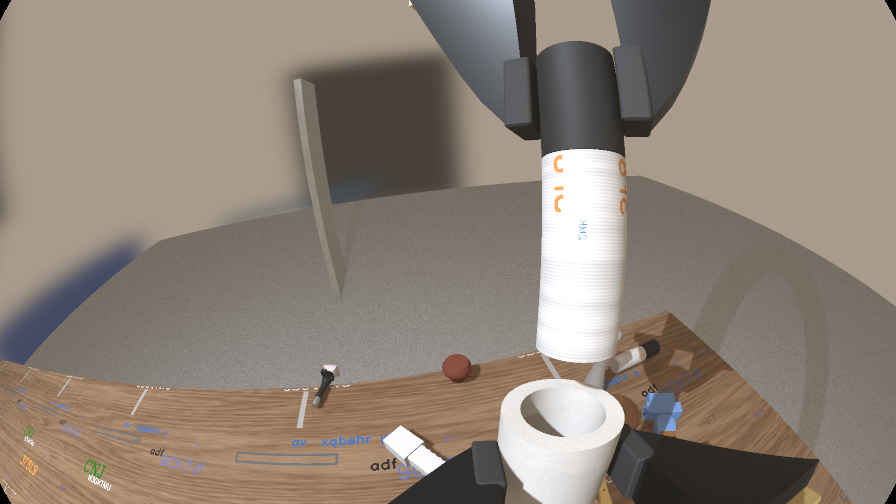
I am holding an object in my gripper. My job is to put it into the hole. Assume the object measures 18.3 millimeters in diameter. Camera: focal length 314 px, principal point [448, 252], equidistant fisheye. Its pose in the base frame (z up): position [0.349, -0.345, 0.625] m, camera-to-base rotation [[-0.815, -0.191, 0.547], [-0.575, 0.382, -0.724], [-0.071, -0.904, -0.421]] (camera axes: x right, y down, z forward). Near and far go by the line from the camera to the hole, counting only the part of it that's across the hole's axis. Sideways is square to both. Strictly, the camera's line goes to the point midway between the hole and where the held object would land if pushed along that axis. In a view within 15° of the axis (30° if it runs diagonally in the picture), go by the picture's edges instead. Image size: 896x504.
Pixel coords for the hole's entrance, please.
[563, 409]

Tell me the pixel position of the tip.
[575, 348]

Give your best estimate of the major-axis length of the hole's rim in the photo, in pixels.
86 px

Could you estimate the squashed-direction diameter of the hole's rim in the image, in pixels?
49 px

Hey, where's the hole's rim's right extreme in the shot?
[606, 414]

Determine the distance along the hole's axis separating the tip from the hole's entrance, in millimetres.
15 mm

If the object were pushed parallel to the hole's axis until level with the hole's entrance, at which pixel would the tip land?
[566, 404]

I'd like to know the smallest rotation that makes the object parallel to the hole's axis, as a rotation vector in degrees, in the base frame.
[-3, -2, 0]

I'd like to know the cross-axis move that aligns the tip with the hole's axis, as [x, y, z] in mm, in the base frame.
[0.0, 2.2, 0.7]

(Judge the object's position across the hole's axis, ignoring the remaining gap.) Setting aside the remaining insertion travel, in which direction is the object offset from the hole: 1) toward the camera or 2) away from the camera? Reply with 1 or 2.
2

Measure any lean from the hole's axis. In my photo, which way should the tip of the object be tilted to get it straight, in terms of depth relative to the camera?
Away from the camera

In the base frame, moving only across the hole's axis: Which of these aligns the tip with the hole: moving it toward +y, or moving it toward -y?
+y
